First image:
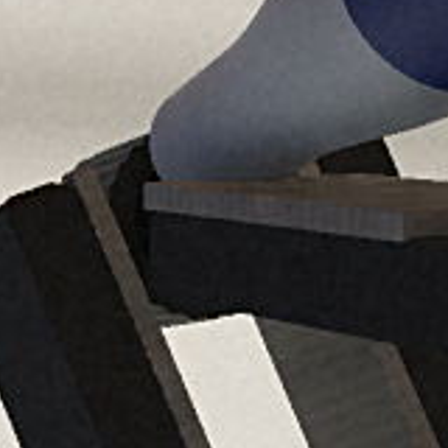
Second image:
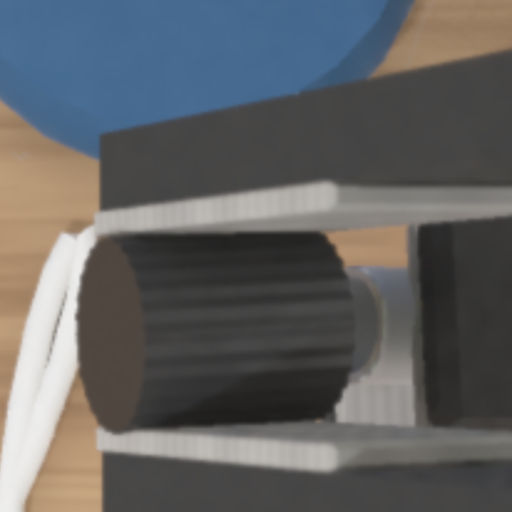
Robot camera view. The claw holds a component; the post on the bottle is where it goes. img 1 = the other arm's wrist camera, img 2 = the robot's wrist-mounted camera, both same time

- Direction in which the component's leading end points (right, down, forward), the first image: [0.22, -0.09, -0.97]
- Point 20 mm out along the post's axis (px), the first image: (132, 204)
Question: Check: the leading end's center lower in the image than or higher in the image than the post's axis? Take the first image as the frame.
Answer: Lower
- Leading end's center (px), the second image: (310, 324)
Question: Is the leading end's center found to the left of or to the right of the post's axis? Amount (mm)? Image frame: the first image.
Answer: 1.9 mm right
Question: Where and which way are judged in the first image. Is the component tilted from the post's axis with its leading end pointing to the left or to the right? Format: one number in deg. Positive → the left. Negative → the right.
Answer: 1
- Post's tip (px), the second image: (349, 325)
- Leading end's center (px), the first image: (200, 220)
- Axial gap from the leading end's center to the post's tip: 7.6 mm
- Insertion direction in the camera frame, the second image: [0.94, -0.02, 0.35]
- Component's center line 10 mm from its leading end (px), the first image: (162, 230)
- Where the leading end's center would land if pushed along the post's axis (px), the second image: (379, 325)
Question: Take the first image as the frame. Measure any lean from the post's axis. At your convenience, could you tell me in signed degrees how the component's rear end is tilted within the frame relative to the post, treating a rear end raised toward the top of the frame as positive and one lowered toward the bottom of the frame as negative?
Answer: +8°
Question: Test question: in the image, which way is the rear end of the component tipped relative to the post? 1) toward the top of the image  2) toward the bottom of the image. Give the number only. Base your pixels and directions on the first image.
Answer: 1
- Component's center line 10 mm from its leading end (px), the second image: (210, 330)
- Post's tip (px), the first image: (210, 147)
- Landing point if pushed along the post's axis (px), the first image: (233, 198)
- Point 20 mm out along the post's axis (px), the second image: (167, 322)
